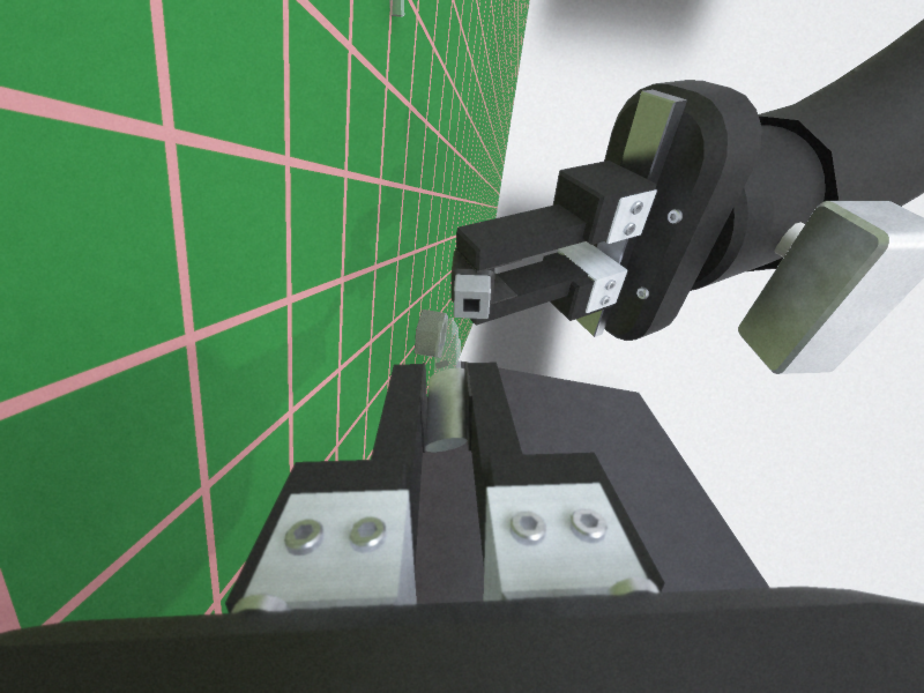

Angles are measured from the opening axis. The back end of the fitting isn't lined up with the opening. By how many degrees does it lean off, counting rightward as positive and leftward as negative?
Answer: +3°
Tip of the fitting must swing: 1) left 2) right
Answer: 2
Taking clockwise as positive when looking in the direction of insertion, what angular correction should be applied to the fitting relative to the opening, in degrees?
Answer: 25°
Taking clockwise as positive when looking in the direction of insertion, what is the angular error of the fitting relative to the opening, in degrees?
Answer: -25°
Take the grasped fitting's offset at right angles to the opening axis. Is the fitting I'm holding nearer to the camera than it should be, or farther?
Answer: It's farther than it should be.
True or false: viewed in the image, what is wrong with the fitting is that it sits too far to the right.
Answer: False
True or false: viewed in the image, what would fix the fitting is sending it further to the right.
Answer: True
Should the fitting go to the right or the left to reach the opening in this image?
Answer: The right
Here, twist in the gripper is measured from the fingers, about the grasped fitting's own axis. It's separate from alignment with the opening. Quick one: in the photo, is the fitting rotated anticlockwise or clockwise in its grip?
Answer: It's rotated anticlockwise in its grip.
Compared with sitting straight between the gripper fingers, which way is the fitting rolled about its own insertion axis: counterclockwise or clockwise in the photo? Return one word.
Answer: counterclockwise
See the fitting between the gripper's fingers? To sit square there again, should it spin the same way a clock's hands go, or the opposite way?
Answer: It should spin the same way as a clock's hands, by 25°.
